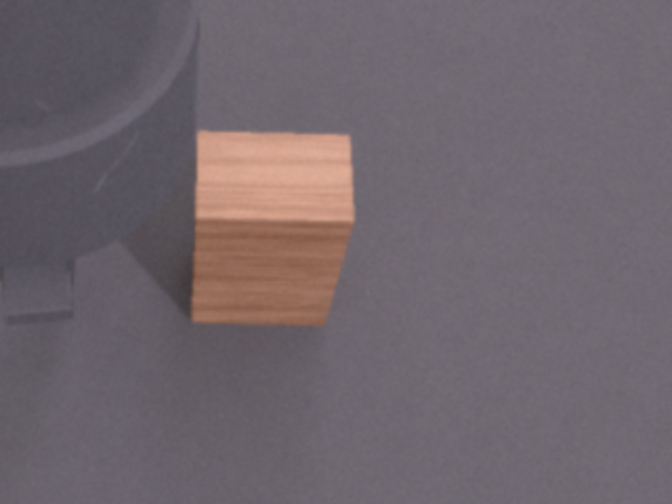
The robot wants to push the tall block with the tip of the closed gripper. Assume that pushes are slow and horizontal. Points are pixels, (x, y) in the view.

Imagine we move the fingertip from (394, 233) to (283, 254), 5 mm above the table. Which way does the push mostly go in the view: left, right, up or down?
left

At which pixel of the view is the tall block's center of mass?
(265, 235)

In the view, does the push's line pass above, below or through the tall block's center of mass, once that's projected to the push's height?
Above it

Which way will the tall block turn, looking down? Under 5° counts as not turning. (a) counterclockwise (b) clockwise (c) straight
a
